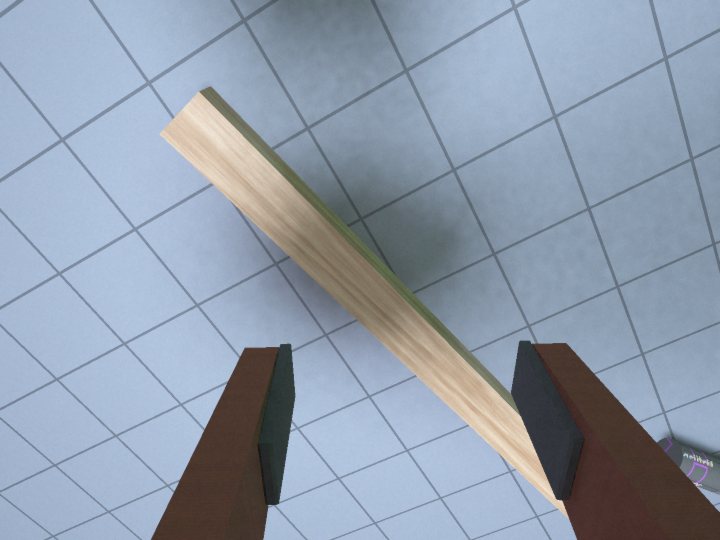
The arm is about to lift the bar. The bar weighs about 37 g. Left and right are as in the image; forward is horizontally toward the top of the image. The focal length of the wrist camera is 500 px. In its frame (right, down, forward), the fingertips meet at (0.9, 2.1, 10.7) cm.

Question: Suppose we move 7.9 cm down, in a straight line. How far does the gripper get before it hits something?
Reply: About 7.0 cm

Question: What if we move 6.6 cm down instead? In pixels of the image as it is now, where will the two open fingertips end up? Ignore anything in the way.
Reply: (314, 245) and (456, 243)

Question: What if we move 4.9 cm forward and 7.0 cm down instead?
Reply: (309, 86) and (468, 84)

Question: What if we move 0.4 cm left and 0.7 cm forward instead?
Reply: (271, 341) and (498, 338)
